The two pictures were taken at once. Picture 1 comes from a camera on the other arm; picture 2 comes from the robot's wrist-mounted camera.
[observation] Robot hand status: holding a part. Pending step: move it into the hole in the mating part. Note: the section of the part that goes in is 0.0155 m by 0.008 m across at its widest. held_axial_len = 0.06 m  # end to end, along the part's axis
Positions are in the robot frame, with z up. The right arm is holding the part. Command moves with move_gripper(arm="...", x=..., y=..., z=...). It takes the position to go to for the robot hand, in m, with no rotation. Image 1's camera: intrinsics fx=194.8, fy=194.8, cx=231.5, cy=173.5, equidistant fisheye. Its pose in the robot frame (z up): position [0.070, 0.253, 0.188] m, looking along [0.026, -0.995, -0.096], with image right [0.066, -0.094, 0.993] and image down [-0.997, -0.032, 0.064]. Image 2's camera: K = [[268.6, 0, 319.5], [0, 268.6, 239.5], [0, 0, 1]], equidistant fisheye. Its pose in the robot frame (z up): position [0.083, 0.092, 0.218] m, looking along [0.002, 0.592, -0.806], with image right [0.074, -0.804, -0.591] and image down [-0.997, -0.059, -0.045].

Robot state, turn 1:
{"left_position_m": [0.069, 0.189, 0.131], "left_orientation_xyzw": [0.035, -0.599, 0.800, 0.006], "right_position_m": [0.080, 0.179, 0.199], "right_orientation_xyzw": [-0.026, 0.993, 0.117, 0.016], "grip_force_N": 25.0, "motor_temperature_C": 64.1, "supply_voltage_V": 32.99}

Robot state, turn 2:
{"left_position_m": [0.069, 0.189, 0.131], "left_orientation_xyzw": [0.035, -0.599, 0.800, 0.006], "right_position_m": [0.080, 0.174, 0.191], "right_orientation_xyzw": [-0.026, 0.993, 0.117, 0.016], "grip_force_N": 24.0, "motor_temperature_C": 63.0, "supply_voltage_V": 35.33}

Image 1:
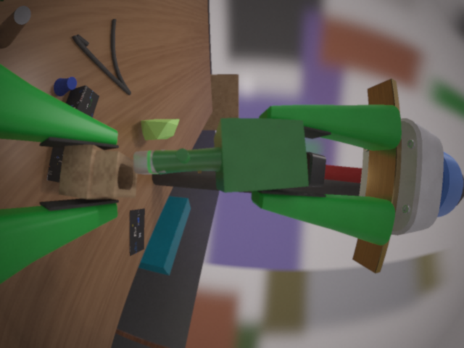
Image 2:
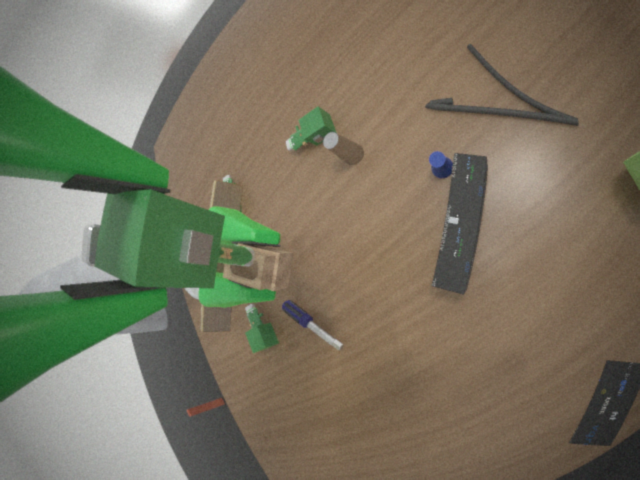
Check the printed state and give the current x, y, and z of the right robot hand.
[0.080, 0.174, 0.191]

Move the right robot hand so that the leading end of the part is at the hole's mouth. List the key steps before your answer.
Now at [0.080, 0.174, 0.191]
Move by [-0.006, 0.003, -0.003]
x: 0.080 - 0.006 = 0.074
y: 0.174 + 0.003 = 0.177
z: 0.191 - 0.003 = 0.188
=> move_gripper(arm="right", x=0.074, y=0.177, z=0.188)
